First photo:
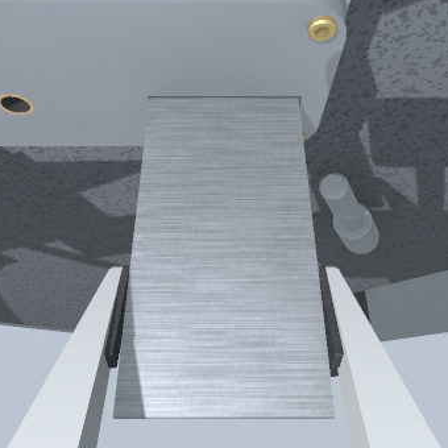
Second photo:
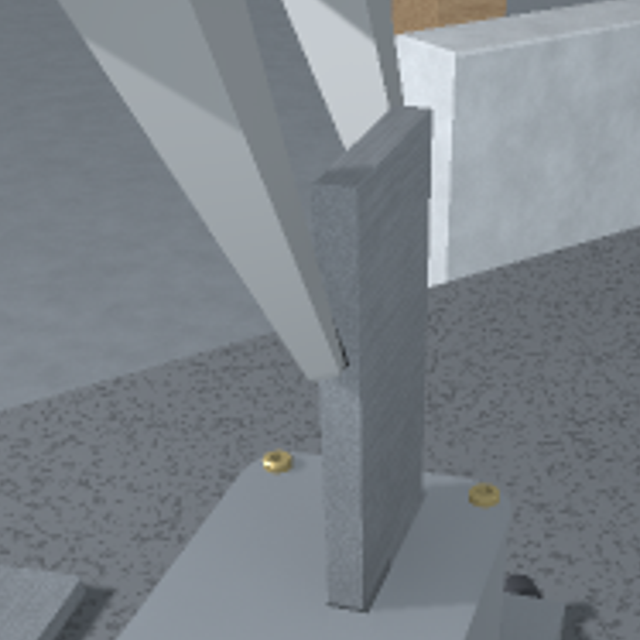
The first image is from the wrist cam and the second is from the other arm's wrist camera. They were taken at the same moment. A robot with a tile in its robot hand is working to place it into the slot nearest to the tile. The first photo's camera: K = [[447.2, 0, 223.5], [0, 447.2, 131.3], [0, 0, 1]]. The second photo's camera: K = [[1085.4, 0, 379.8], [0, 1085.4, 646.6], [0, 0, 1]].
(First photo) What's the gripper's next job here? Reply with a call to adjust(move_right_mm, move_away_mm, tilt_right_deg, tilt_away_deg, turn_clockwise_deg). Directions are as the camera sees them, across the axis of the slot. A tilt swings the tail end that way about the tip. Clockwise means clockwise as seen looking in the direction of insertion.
adjust(0.2, 0.3, 0, 0, 0)
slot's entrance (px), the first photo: (224, 104)
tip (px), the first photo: (223, 104)
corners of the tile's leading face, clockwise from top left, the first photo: (149, 97), (298, 97), (295, 111), (152, 111)
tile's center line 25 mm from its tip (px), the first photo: (223, 202)
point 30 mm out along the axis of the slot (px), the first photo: (225, 225)
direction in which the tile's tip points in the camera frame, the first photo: [0.00, -0.84, 0.55]
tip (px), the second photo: (378, 544)
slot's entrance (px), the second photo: (380, 544)
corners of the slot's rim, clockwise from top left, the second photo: (390, 485), (428, 491), (368, 613), (325, 605)
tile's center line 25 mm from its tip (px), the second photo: (377, 407)
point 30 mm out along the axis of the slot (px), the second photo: (380, 377)
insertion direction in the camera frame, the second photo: [0.00, 0.75, 0.66]
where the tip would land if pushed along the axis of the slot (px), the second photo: (378, 545)
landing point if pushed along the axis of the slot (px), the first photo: (223, 104)
